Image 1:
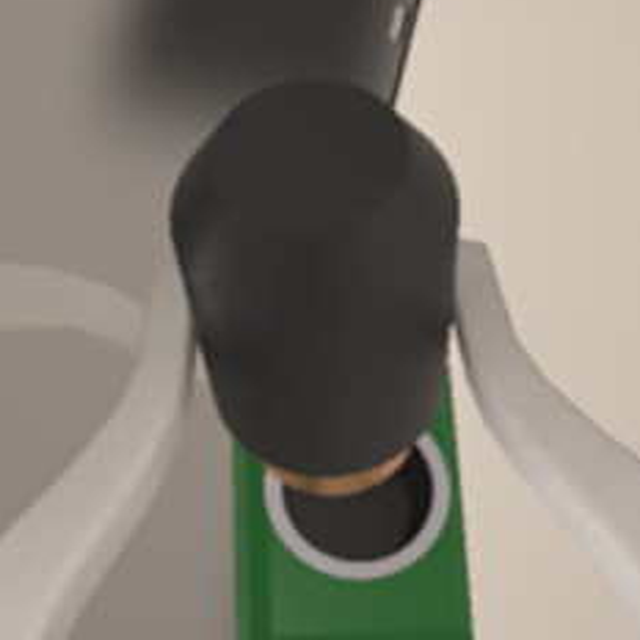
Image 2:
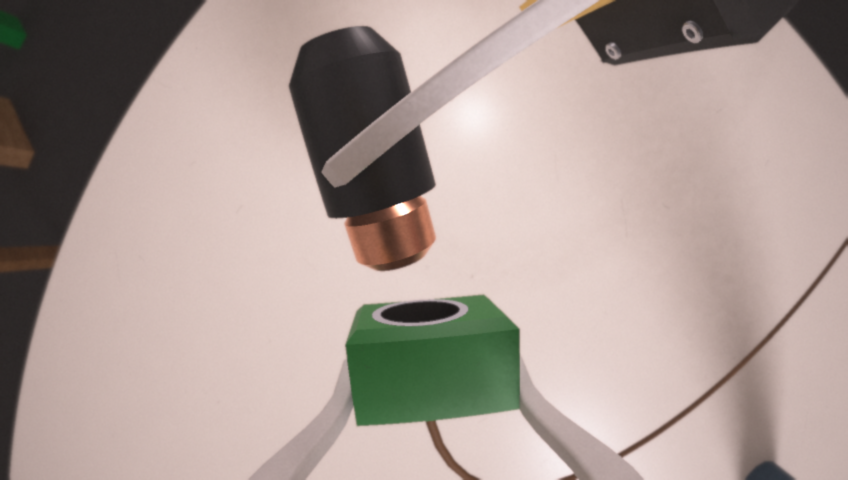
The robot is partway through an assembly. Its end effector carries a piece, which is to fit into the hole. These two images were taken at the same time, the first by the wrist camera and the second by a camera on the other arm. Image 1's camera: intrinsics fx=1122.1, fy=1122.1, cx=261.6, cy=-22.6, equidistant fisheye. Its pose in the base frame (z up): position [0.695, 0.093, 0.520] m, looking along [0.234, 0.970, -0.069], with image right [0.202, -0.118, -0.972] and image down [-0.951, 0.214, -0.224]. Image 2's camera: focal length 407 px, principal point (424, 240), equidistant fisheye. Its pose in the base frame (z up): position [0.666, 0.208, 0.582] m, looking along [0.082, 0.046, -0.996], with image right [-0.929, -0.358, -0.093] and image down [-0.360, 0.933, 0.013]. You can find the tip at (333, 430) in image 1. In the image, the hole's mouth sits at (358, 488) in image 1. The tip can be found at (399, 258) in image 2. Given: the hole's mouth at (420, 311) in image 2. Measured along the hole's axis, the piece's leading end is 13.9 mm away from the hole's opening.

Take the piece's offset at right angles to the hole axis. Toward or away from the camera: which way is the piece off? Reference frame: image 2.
Toward the camera

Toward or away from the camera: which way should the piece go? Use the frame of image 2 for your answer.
Away from the camera

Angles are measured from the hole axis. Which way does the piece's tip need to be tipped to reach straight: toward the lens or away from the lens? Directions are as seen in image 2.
Toward the lens, by 11°.

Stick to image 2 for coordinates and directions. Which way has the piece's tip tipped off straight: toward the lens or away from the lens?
Away from the lens, by 11°.
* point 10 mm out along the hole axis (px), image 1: (374, 471)
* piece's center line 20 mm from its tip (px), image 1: (326, 342)
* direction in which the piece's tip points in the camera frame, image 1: [0.09, 0.75, 0.65]
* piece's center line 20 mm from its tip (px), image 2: (373, 171)
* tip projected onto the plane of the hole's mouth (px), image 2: (403, 318)
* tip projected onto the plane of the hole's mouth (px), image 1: (315, 458)
